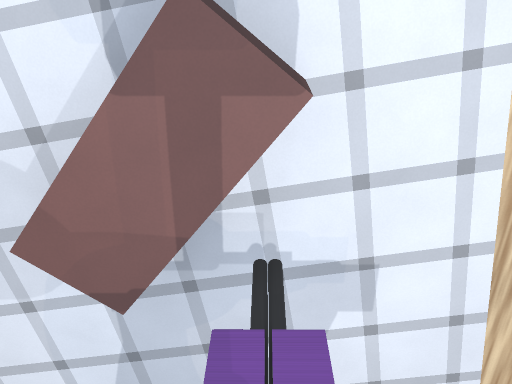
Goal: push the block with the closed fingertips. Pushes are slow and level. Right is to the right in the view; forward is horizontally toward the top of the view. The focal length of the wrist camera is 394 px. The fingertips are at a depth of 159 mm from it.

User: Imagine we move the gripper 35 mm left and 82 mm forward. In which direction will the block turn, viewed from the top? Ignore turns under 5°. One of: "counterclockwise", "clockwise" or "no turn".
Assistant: counterclockwise

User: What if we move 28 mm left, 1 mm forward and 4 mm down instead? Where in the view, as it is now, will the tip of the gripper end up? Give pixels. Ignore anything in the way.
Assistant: (200, 261)
